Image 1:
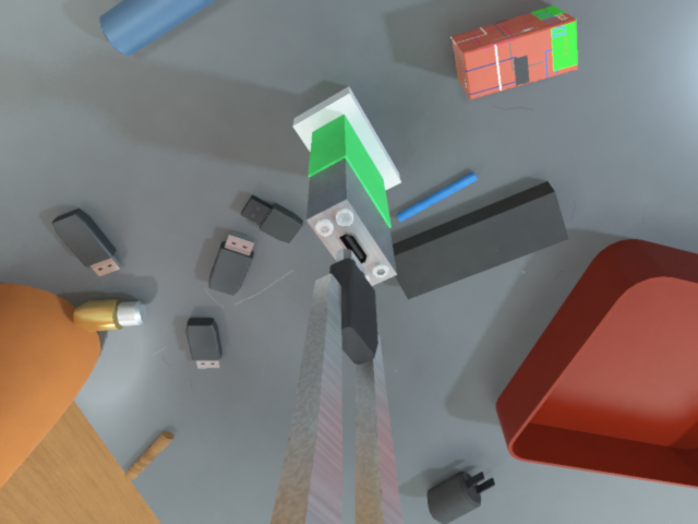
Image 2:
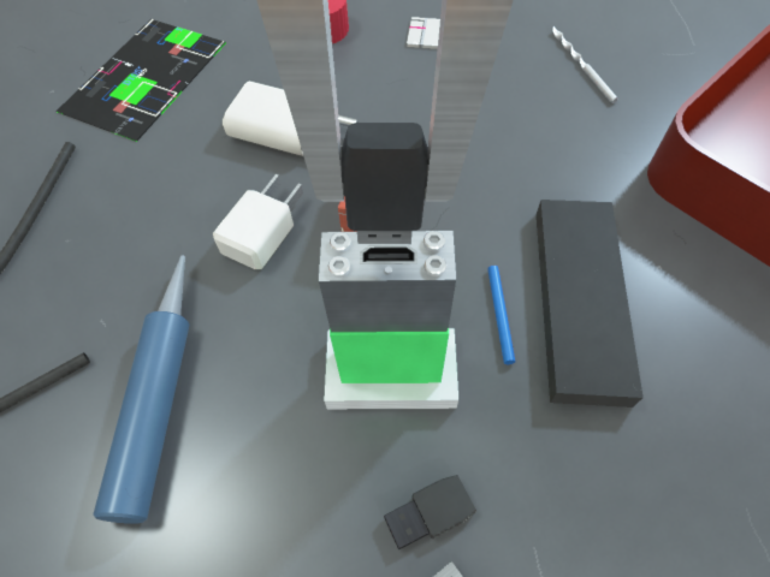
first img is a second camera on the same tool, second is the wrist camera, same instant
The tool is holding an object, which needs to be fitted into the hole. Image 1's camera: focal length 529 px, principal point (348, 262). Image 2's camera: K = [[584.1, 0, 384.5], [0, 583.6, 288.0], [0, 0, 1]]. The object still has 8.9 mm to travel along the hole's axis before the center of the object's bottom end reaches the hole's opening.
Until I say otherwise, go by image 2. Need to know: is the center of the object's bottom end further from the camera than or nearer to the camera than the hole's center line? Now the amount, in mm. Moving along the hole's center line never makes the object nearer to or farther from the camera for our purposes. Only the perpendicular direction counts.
0.5 mm nearer
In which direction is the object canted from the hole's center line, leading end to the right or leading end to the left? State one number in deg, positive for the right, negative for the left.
-1
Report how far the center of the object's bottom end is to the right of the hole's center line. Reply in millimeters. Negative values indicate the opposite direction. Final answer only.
-0.9
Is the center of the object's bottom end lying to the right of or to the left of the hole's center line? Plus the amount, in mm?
0.9 mm left
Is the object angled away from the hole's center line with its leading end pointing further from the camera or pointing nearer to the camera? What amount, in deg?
2° further
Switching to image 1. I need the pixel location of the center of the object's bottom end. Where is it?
(352, 262)
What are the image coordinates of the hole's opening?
(354, 248)
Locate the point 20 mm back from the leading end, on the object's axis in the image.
(353, 302)
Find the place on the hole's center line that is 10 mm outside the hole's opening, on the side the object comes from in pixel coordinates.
(355, 265)
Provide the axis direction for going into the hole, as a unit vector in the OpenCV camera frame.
[-0.02, -0.59, 0.81]
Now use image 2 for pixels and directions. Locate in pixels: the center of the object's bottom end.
(384, 237)
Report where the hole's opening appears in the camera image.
(388, 254)
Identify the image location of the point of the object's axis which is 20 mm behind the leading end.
(384, 191)
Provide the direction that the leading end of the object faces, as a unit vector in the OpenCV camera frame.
[0.00, 0.47, 0.88]
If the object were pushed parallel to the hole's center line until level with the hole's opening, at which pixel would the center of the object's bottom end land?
(385, 255)
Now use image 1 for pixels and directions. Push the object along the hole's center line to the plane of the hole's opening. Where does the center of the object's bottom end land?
(352, 247)
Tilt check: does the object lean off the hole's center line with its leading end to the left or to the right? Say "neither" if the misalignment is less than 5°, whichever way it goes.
neither
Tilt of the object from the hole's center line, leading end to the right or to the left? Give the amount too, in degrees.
1° right
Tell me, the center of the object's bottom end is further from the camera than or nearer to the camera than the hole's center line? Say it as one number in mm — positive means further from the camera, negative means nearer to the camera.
-0.6
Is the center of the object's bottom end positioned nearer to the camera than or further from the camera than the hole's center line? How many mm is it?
0.6 mm nearer
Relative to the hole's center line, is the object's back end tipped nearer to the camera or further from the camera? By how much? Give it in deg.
2° further
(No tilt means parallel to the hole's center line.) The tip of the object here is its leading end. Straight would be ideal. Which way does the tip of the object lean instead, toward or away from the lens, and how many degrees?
Toward the lens, 2°
